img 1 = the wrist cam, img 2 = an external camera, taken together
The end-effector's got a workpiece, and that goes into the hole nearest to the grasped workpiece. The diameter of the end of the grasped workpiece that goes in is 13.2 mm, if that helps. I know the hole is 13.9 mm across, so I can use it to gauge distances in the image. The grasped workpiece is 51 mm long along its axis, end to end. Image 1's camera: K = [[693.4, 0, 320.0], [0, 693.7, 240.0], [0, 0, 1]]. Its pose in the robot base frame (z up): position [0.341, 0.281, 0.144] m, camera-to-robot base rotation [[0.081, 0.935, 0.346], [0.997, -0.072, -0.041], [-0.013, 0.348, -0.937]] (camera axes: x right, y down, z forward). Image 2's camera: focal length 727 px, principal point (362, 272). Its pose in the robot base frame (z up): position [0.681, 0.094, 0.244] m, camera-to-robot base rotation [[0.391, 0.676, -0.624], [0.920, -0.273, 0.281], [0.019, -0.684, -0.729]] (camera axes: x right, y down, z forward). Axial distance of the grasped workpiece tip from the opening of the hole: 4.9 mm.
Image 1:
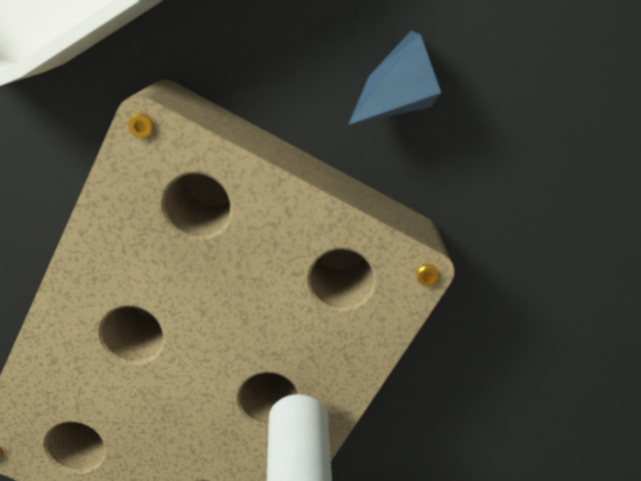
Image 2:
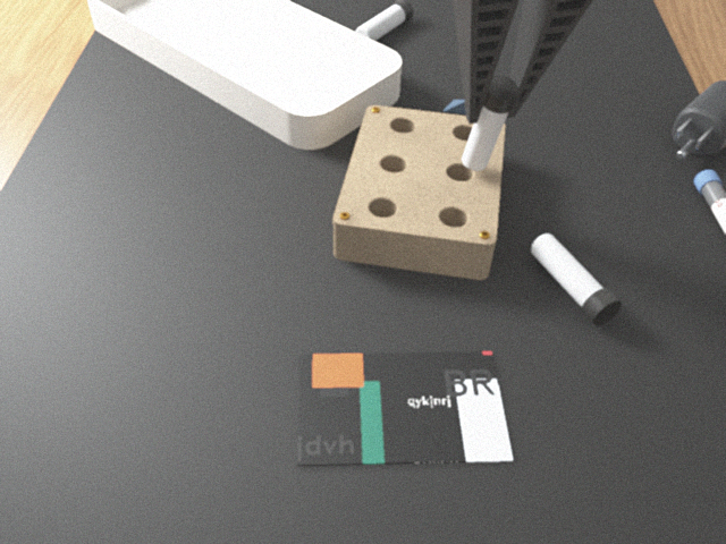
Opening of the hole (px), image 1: (268, 399)
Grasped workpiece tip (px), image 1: (298, 413)
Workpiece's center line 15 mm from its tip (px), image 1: (299, 466)
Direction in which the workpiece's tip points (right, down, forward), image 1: [-0.04, -0.52, 0.85]
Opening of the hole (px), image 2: (460, 172)
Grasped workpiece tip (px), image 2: (474, 162)
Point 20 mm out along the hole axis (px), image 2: (465, 140)
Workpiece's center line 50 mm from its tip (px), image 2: (502, 89)
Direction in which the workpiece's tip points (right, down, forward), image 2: [-0.13, 0.55, 0.83]
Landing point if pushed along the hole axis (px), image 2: (473, 169)
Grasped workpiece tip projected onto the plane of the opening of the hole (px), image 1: (299, 401)
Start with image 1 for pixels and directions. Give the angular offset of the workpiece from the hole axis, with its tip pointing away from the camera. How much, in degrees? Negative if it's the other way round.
-11
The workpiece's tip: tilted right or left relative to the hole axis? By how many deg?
Left, 4°
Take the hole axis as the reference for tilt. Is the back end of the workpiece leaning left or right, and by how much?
Right, 4°
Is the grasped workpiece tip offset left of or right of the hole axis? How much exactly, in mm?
Right, 7.1 mm
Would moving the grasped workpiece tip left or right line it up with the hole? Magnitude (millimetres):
Left, 7.1 mm
